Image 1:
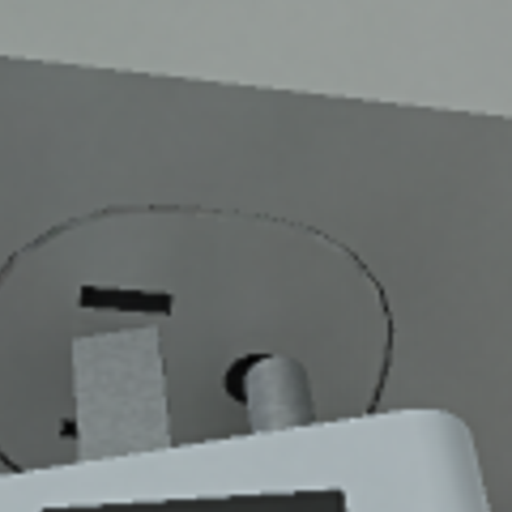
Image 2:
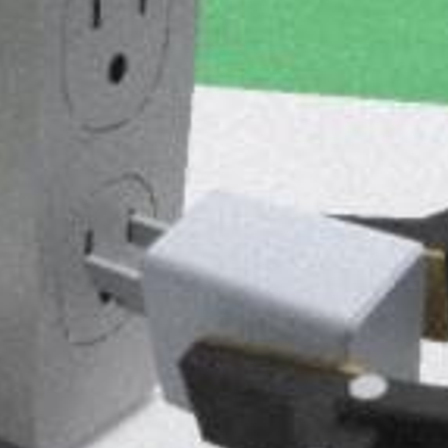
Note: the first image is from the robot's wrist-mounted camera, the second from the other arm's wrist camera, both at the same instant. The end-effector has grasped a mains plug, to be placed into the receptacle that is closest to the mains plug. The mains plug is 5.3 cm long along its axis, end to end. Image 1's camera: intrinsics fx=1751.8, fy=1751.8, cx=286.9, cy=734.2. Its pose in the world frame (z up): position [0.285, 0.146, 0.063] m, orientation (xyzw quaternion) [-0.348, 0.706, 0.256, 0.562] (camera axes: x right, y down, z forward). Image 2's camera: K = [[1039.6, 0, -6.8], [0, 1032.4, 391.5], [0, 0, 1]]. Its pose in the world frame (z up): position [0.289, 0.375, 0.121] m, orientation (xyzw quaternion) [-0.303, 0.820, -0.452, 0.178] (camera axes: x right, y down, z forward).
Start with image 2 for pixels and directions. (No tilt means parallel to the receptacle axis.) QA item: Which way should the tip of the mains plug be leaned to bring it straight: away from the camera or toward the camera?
The tip should be leaned 2° toward the camera.

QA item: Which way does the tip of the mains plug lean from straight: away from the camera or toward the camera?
The tip leans 2° away from the camera.

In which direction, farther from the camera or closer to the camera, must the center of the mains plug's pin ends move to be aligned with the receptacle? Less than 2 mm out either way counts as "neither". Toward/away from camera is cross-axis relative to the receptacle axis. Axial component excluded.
neither

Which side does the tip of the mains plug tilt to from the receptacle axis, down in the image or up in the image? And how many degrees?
2° up

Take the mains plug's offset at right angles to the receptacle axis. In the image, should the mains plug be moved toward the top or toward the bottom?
Top

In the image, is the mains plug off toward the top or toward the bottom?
Bottom

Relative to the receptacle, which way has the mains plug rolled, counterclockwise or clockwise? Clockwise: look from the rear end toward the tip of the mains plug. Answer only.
counterclockwise

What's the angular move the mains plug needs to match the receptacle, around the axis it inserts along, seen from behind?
19 degrees clockwise
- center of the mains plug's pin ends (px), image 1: [199, 388]
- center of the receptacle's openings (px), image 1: [181, 373]
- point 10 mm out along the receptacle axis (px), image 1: [193, 464]
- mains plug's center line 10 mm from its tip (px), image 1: [211, 485]
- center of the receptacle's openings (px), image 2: [108, 262]
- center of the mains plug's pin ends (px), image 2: [115, 270]
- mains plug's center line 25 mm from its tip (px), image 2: [230, 313]
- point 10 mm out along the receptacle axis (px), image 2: [154, 277]
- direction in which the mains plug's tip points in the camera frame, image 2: [-0.71, -0.36, 0.60]
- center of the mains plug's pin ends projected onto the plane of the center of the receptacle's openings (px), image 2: [108, 268]
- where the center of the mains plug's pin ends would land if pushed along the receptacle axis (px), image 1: [197, 374]
